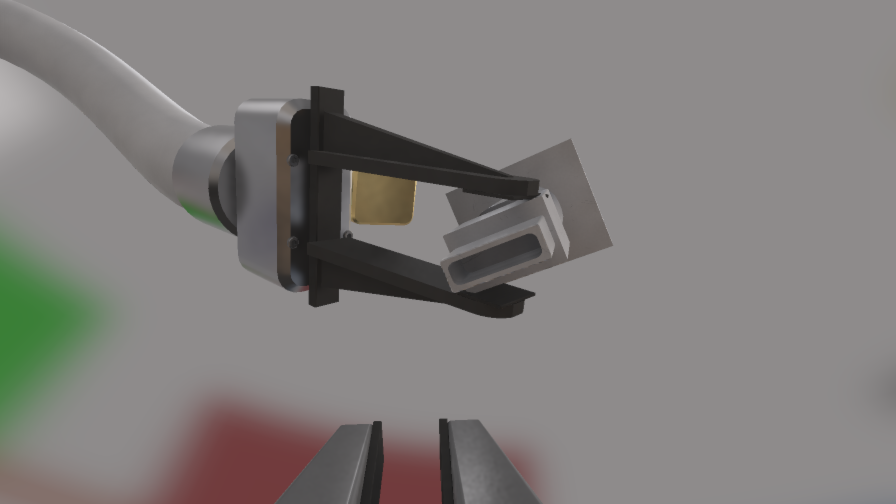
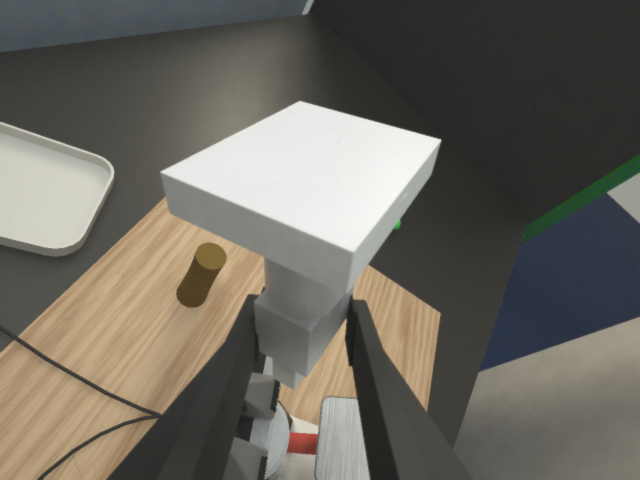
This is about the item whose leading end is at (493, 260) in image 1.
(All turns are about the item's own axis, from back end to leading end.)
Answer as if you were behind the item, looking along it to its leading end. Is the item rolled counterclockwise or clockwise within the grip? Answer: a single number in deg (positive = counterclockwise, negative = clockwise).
-29
